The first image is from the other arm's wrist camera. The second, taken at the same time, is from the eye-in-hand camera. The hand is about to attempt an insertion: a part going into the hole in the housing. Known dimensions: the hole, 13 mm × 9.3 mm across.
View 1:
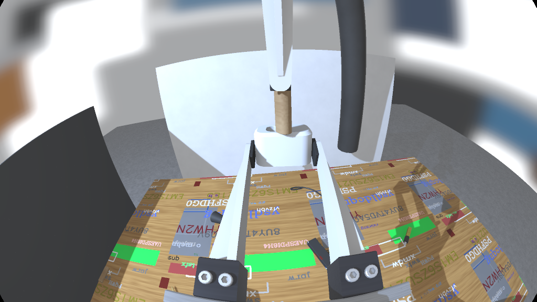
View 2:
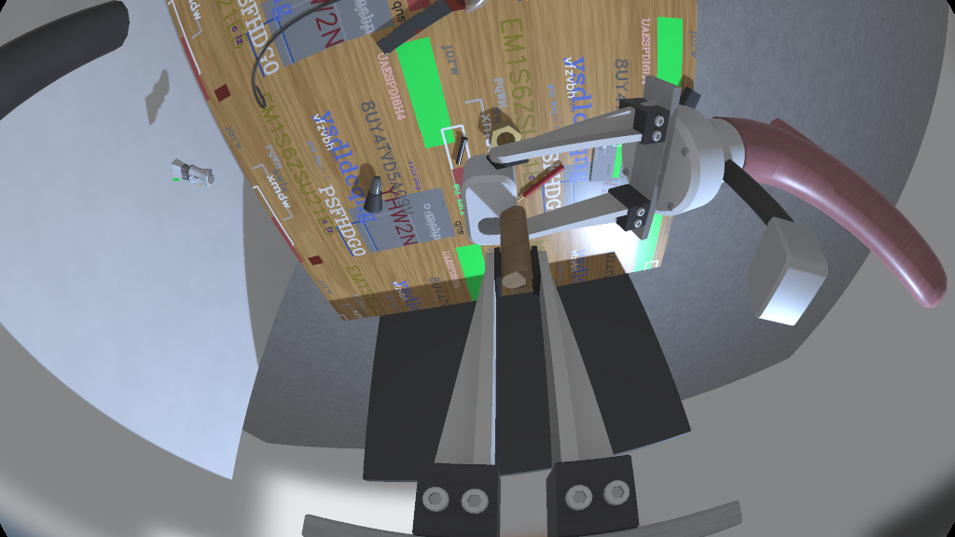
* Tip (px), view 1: (283, 132)
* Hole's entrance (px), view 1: (273, 128)
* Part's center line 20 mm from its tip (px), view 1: (282, 98)
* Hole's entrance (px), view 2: (492, 226)
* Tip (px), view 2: (512, 214)
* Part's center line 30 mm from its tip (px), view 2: (516, 264)
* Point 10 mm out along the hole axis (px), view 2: (492, 241)
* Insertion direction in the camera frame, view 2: [0.04, -0.71, 0.70]
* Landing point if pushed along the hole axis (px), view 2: (512, 214)
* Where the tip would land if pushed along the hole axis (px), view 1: (283, 132)
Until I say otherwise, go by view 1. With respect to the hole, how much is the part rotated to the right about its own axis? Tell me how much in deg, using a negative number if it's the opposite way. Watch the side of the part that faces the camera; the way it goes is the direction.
28.5
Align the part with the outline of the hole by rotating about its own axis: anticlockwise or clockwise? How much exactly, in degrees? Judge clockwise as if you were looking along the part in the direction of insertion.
Clockwise, 28.5 degrees
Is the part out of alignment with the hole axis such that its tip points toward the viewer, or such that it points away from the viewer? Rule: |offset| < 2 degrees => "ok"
ok
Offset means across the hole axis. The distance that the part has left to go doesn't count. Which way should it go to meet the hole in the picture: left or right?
Left
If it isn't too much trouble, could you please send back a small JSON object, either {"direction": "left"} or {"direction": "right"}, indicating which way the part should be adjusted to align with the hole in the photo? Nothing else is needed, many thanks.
{"direction": "left"}
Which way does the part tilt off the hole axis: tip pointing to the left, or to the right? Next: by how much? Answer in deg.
0.0 degrees
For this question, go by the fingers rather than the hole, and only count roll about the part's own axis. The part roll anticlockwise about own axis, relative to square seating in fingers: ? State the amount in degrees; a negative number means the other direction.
28.5
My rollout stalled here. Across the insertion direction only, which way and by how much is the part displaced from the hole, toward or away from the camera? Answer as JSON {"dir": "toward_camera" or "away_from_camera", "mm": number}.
{"dir": "toward_camera", "mm": 8.9}
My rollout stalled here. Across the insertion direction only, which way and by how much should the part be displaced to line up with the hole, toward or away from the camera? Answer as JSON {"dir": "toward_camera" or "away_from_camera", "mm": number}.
{"dir": "away_from_camera", "mm": 8.9}
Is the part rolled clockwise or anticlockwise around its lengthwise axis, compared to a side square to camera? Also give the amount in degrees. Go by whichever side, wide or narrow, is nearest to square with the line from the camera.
Anticlockwise, 30.2 degrees
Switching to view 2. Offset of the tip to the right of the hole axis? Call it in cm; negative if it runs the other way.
0.88
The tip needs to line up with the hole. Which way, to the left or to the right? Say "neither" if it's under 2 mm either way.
Left
